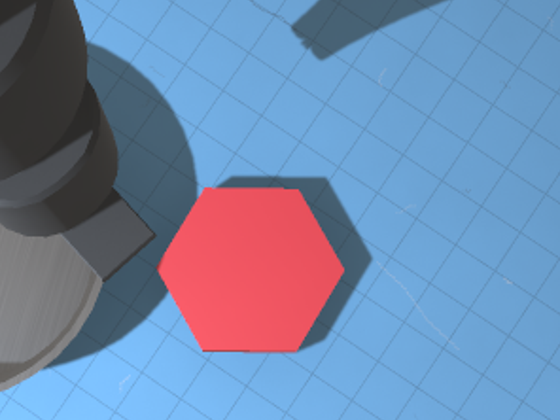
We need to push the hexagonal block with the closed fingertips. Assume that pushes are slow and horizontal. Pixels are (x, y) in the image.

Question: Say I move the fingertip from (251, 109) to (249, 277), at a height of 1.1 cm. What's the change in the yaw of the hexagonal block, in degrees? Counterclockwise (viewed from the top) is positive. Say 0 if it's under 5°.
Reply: 0
